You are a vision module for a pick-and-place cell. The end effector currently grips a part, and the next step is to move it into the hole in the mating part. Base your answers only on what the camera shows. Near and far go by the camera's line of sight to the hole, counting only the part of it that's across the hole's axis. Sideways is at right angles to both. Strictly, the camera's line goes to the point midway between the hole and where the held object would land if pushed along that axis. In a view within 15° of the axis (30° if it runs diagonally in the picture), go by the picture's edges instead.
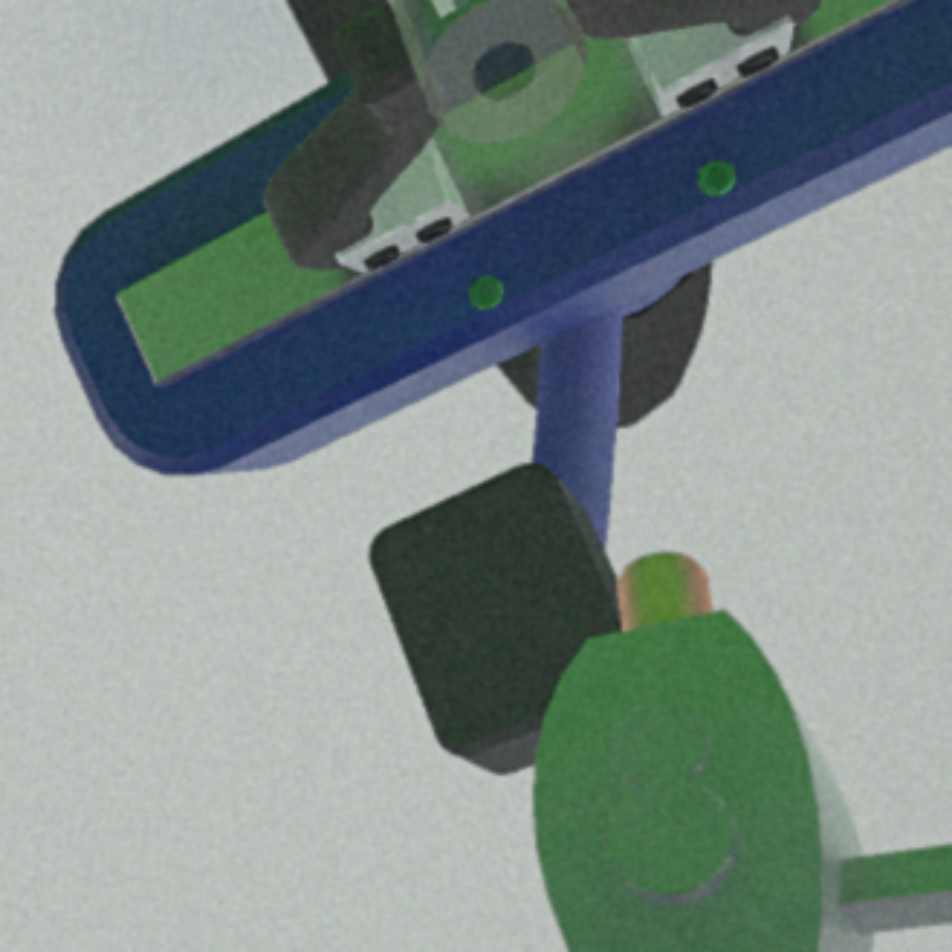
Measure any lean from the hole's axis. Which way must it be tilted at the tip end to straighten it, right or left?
left
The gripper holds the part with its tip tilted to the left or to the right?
The tip is tilted to the right.
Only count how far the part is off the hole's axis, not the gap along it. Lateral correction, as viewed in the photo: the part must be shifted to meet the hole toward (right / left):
Right
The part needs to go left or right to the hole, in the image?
Right
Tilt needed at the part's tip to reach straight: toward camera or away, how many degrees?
Away, 9.1°
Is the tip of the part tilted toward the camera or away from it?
toward
